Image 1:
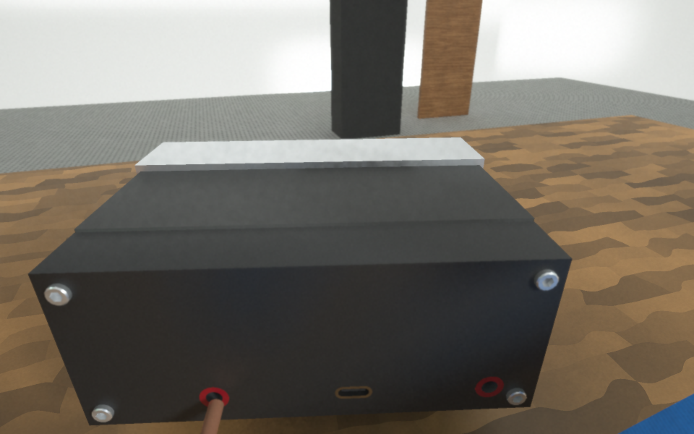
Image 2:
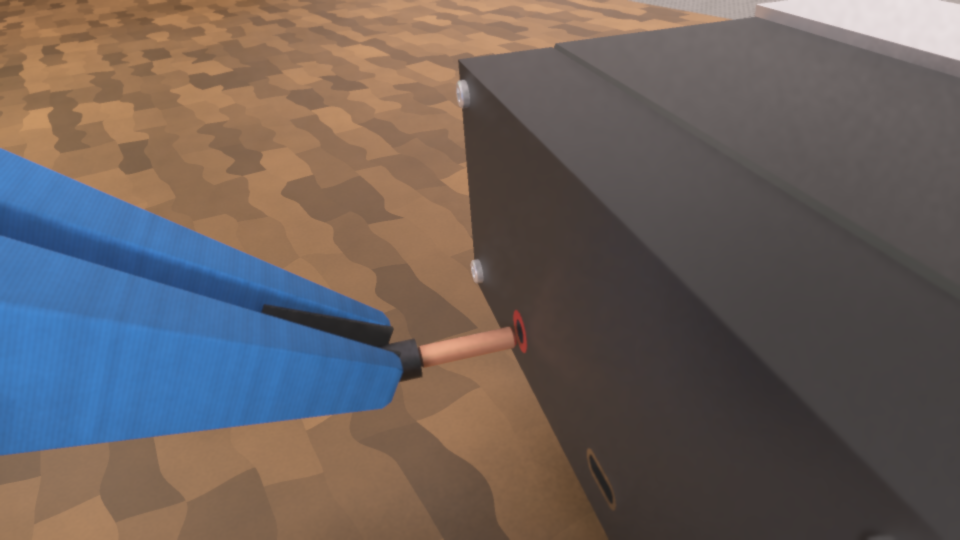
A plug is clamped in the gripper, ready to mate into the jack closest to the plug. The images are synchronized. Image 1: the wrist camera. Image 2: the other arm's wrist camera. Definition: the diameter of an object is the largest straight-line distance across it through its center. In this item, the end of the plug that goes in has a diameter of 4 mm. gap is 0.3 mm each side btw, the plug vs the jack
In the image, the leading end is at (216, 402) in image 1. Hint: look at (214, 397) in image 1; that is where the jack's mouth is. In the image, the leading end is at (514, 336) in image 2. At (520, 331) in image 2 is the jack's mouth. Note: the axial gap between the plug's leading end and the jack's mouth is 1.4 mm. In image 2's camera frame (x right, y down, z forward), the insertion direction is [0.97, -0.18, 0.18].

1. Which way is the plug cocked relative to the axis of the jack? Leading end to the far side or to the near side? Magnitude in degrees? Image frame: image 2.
Near side, 1°
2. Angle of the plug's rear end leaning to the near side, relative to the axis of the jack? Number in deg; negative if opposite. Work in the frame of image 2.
-1
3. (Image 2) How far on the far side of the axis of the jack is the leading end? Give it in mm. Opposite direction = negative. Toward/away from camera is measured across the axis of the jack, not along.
-1
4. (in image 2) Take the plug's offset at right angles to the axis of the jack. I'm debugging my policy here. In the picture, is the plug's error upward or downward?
Downward
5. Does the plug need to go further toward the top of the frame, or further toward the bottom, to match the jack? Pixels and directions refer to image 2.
Further toward the top
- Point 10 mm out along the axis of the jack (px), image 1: (205, 431)
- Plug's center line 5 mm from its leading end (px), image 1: (212, 419)
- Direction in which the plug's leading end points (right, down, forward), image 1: [-0.04, -0.45, 0.89]
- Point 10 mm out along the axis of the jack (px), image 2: (467, 342)
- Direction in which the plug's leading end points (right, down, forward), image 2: [0.97, -0.19, 0.16]
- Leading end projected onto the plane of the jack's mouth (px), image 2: (521, 335)
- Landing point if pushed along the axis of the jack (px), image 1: (218, 398)
